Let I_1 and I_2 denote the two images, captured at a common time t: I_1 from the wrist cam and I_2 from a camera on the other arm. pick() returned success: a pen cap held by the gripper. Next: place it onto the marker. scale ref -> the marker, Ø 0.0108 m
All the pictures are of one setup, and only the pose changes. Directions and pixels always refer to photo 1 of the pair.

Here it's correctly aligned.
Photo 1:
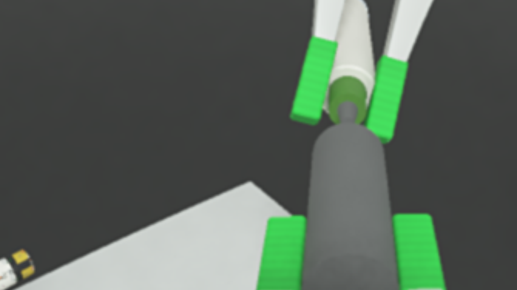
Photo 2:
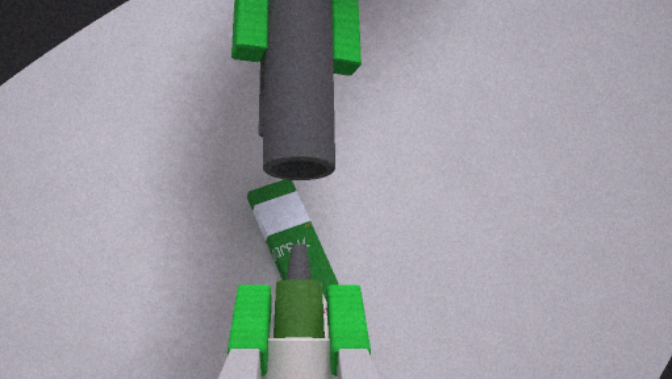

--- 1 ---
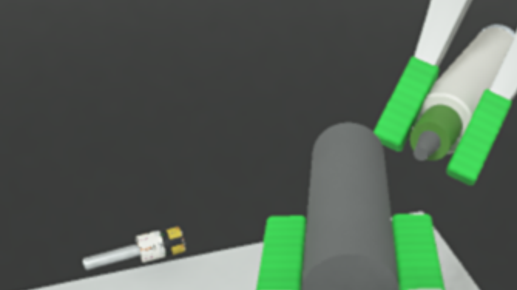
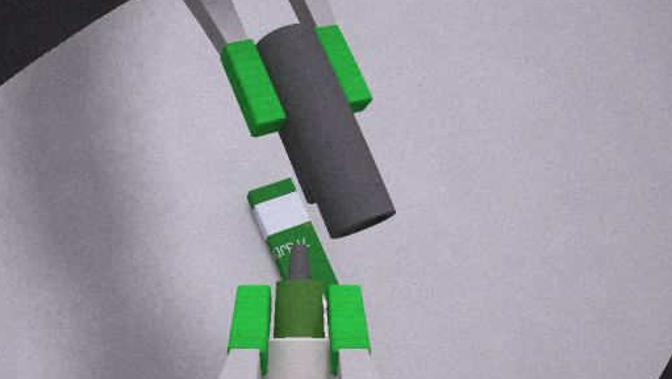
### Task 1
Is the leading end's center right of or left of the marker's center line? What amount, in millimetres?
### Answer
15.3 mm left

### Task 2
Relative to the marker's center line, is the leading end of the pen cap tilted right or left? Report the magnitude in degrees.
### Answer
22° left

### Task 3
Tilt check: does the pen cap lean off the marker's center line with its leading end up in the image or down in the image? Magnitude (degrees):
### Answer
3° up

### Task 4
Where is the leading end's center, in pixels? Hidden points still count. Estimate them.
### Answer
(348, 154)

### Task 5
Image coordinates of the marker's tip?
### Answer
(420, 153)

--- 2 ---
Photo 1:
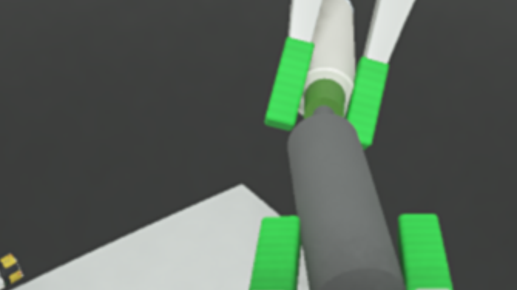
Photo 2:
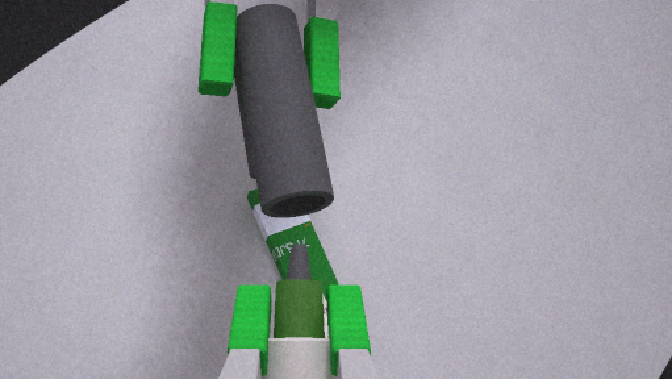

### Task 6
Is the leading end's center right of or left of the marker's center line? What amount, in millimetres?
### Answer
0.3 mm right

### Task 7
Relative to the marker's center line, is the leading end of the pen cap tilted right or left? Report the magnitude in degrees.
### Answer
9° left

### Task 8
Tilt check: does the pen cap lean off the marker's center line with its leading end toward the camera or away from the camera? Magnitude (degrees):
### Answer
6° toward

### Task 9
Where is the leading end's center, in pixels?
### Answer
(323, 143)

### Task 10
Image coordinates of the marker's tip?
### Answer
(322, 129)

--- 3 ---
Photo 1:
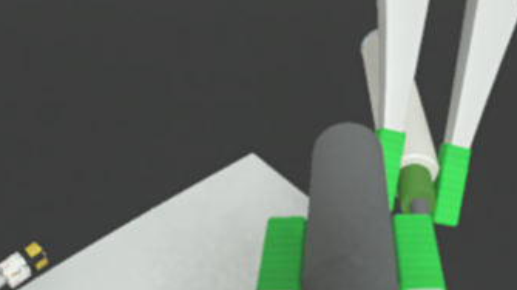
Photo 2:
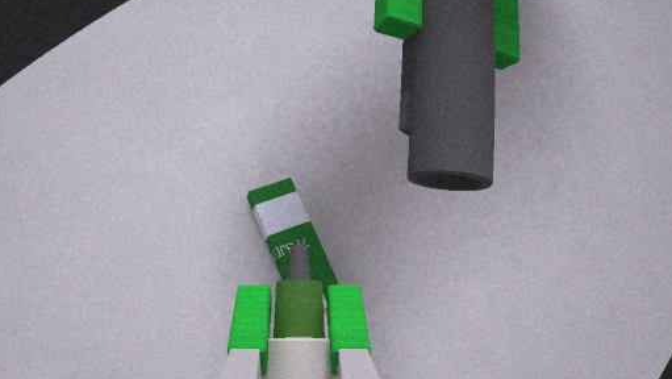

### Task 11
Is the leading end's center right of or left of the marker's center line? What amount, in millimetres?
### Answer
15.1 mm left

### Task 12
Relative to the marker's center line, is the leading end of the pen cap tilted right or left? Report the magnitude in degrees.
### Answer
2° right

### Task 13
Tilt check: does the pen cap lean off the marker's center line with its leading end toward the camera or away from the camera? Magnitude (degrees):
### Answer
8° away

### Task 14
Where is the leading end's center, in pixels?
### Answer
(348, 154)

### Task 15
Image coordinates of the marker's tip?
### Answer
(422, 223)

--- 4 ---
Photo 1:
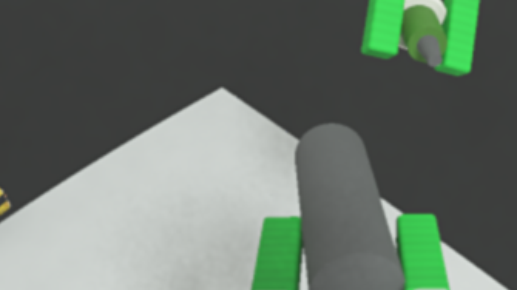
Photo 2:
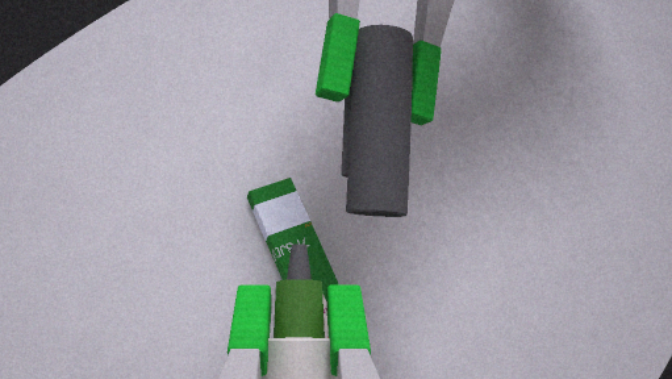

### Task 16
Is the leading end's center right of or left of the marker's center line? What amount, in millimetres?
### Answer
29.1 mm left

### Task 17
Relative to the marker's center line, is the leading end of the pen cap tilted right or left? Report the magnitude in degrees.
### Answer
3° left

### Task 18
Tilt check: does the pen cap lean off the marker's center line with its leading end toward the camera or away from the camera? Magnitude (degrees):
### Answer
10° away

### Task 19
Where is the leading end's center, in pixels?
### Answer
(329, 155)

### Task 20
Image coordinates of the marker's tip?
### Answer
(435, 60)
